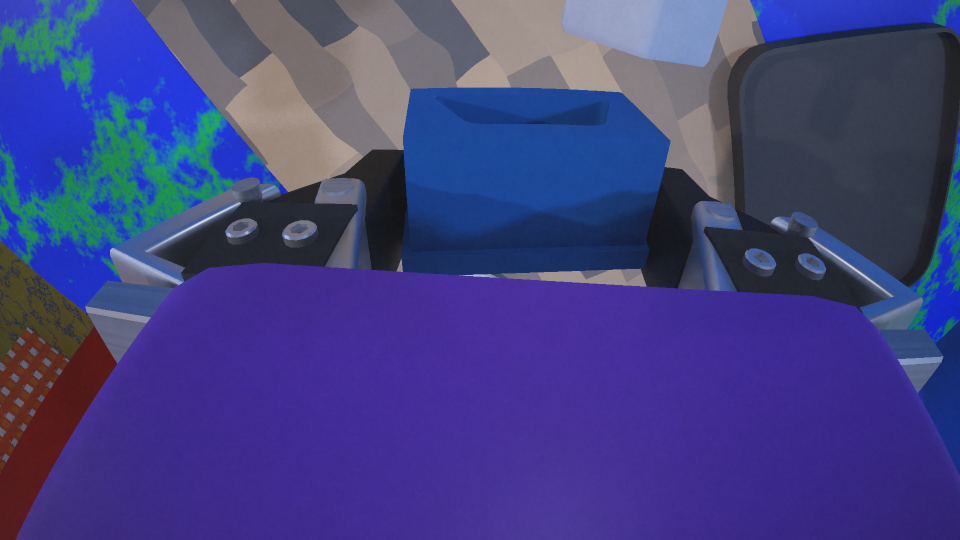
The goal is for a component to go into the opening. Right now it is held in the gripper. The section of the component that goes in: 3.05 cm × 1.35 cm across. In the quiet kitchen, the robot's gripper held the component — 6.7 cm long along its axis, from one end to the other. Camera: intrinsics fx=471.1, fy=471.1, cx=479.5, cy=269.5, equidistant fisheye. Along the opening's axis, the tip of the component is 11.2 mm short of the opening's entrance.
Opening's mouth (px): (530, 108)
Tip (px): (647, 49)
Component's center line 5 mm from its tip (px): (655, 22)
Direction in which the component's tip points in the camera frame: [-0.16, 0.77, 0.62]
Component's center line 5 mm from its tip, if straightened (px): (651, 21)
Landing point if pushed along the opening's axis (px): (637, 110)
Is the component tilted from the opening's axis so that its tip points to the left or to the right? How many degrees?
8 deg left
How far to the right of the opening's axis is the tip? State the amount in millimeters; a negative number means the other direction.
18
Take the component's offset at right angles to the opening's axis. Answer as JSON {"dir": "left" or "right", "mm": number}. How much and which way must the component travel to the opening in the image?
{"dir": "left", "mm": 18}
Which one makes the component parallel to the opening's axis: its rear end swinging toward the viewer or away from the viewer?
Toward
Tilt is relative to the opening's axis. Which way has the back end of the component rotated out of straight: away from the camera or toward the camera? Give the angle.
Away from the camera, 2°
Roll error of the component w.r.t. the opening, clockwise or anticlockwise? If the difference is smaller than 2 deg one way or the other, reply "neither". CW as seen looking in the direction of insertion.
Anticlockwise
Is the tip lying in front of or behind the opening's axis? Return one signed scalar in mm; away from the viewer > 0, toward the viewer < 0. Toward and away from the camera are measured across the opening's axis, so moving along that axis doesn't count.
7
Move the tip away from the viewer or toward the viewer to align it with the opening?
Toward
